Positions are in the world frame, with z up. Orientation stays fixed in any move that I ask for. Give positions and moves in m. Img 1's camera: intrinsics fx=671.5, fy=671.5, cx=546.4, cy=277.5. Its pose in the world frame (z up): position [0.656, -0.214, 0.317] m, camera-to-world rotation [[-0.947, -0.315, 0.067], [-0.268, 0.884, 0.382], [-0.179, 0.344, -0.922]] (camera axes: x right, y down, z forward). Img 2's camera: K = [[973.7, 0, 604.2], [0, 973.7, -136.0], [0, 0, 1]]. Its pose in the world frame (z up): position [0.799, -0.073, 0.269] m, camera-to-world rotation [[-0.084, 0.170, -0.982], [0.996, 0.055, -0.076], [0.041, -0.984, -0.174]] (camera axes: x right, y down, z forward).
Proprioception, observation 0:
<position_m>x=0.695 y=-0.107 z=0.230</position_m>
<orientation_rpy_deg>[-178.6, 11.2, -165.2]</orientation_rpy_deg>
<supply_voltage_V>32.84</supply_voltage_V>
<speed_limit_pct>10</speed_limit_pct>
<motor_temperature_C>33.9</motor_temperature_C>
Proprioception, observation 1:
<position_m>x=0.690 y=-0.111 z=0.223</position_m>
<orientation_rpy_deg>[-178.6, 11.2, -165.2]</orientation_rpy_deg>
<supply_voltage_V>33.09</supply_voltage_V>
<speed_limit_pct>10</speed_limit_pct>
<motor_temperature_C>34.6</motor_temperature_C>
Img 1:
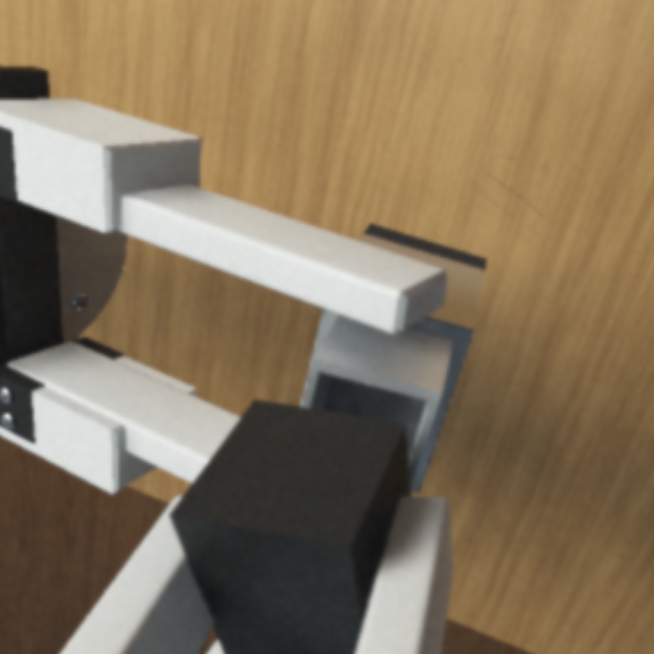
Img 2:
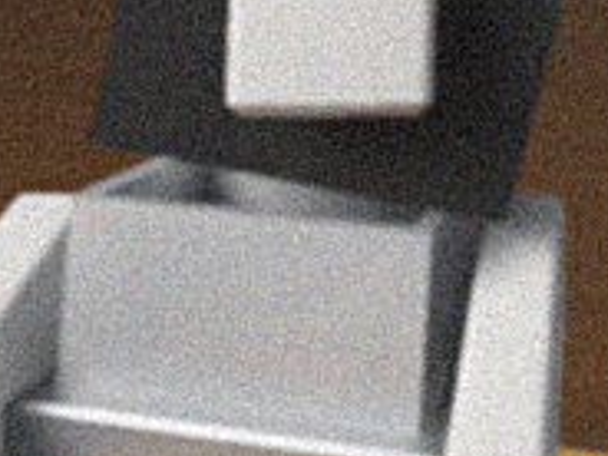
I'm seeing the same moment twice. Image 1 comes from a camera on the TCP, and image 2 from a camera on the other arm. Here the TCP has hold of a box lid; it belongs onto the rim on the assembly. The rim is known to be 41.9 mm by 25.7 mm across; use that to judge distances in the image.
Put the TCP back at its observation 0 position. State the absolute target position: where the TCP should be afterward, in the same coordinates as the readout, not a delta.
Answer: x=0.695 y=-0.107 z=0.230
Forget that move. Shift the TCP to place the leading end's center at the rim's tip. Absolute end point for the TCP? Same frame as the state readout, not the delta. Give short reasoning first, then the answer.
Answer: Now at x=0.690 y=-0.111 z=0.223
Move by x=0.001 y=-0.003 z=-0.006
x: 0.690 + 0.001 = 0.691
y: -0.111 - 0.003 = -0.114
z: 0.223 - 0.006 = 0.217
=> x=0.691 y=-0.114 z=0.217
